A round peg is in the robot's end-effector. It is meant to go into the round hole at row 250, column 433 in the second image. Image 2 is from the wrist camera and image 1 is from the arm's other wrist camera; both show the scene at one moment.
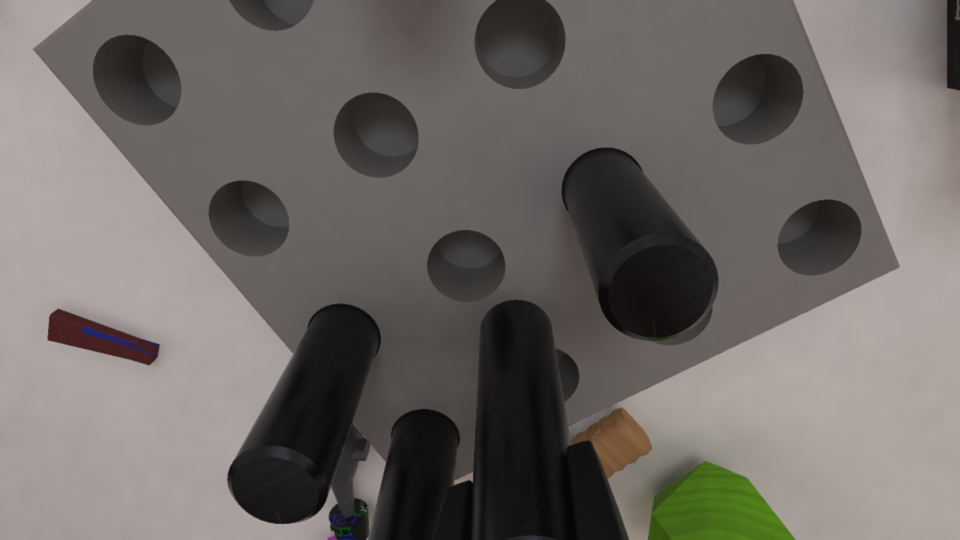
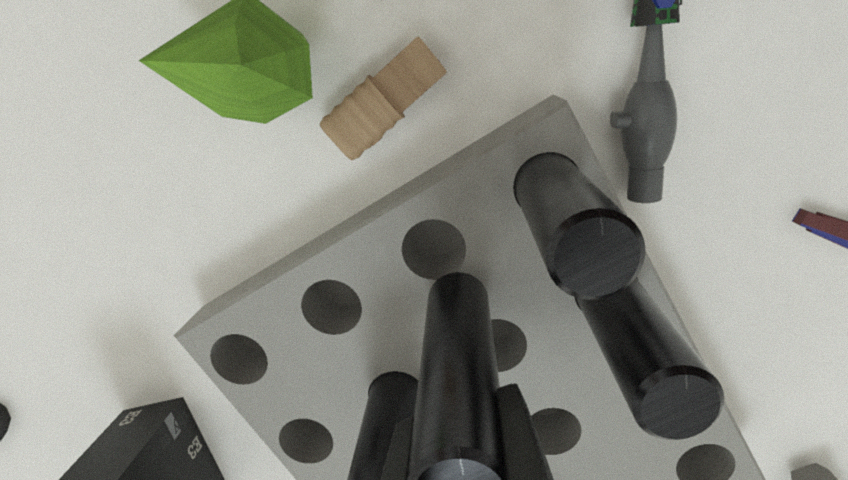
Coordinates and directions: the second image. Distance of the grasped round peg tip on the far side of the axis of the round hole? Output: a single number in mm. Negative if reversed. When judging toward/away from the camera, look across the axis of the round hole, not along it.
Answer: 17.6

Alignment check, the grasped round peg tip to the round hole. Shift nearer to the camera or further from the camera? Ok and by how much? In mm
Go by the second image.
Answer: 17.6 mm nearer
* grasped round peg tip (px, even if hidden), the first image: (515, 329)
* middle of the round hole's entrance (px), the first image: (542, 378)
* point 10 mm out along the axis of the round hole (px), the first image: (545, 396)
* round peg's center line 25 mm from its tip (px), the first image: (518, 375)
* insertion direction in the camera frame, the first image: [0.02, -0.40, 0.92]
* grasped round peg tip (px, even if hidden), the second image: (457, 298)
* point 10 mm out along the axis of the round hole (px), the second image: (432, 260)
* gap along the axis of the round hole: 1.0 mm
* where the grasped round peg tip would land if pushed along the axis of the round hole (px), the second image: (457, 296)
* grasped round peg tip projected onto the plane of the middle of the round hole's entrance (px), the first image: (515, 327)

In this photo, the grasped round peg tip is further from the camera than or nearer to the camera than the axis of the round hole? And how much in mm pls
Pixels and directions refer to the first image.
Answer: 18.7 mm nearer

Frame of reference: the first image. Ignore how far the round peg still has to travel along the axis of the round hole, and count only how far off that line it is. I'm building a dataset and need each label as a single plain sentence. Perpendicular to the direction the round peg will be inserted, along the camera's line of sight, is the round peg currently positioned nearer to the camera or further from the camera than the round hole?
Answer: It is positioned nearer to the camera.
